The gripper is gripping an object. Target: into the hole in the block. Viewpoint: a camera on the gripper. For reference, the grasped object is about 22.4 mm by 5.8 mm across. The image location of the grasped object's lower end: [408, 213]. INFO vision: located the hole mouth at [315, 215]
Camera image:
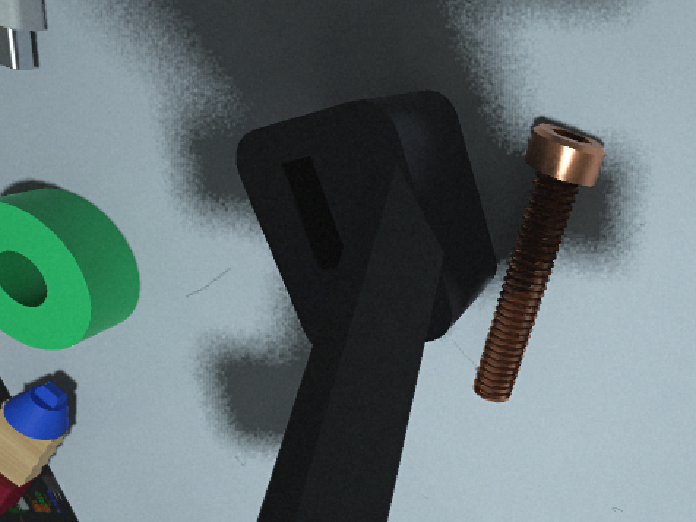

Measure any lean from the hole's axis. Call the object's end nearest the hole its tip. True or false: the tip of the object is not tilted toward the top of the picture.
False
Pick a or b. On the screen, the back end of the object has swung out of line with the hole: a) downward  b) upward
a
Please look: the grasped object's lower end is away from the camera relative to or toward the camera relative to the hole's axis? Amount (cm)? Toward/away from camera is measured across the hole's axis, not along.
Toward, 2.68 cm
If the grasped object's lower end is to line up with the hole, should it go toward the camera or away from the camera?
Away
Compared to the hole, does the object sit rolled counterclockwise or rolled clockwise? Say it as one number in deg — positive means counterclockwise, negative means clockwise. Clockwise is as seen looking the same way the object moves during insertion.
-2
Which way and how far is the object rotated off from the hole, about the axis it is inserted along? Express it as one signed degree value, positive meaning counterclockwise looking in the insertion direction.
-2°
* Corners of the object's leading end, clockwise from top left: [368, 168], [397, 162], [444, 252], [418, 256]
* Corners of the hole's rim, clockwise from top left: [280, 164], [309, 156], [348, 264], [321, 270]
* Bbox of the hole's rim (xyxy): [280, 156, 348, 270]
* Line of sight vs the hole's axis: 31°
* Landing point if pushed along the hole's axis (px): [431, 200]
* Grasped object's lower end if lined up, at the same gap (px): [285, 228]
